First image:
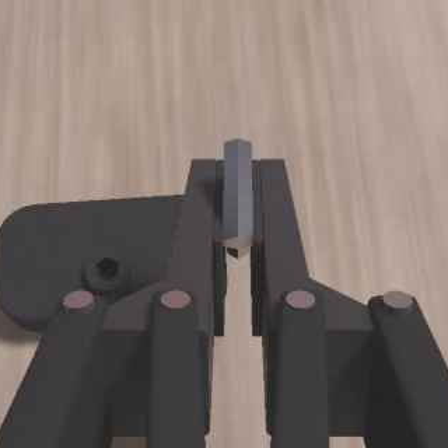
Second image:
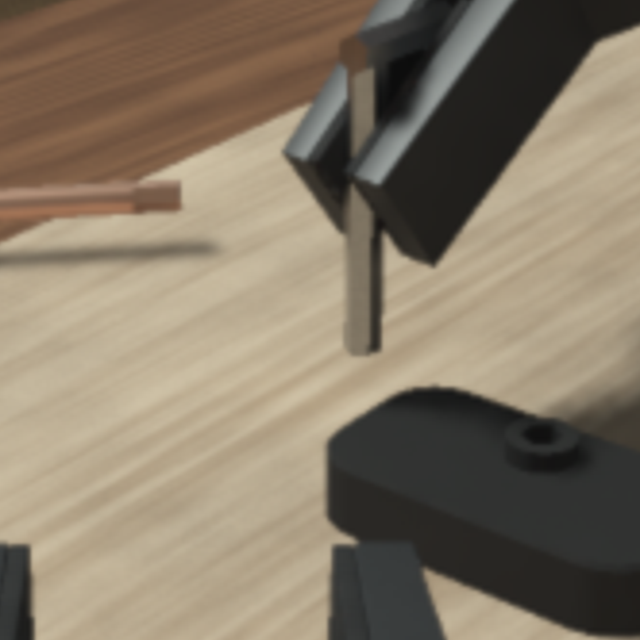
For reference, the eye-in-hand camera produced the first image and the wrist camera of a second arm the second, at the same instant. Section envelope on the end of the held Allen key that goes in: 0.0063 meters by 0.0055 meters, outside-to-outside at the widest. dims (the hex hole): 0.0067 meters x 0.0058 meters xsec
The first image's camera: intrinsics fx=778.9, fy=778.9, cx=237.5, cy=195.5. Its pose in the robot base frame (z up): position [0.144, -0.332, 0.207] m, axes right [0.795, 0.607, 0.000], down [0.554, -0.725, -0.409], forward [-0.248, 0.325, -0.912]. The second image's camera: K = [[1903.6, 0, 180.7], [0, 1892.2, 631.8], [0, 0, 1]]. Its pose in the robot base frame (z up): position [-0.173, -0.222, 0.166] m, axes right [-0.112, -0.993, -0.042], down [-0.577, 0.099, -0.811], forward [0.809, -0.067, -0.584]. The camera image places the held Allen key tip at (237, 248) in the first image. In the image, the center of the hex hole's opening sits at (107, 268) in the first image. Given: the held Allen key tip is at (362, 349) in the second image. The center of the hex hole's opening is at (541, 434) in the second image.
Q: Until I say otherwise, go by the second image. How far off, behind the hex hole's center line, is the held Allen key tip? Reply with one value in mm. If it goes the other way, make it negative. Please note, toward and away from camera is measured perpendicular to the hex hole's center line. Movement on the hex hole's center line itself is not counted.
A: 17.9
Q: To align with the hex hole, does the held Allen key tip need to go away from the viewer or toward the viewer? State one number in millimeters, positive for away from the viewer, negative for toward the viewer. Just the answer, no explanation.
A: -17.9
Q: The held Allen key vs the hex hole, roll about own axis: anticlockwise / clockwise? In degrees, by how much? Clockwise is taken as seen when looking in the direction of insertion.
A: Clockwise, 4°
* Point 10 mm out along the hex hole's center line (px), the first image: (101, 255)
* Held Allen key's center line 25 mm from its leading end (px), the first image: (237, 209)
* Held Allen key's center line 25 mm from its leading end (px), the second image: (365, 206)
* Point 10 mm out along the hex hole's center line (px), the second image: (546, 377)
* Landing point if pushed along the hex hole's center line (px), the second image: (362, 375)
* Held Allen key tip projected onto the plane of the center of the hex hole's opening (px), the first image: (237, 254)
